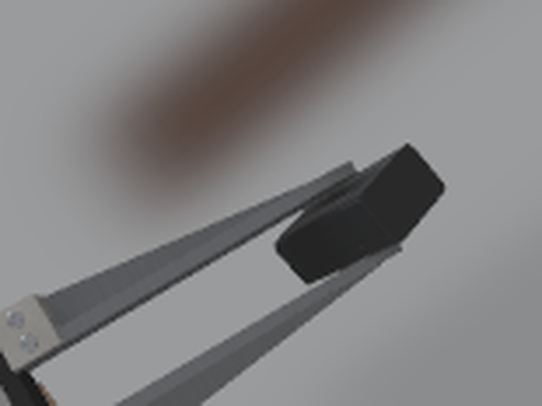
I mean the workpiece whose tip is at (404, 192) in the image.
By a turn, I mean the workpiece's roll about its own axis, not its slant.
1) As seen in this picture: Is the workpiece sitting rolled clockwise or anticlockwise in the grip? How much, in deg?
anticlockwise, 16°
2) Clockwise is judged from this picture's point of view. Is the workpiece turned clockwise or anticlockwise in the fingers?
anticlockwise
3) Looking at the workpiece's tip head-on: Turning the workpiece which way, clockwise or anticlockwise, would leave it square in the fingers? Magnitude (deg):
clockwise, 16°
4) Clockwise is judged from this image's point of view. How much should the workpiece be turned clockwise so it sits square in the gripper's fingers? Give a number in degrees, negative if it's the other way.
16
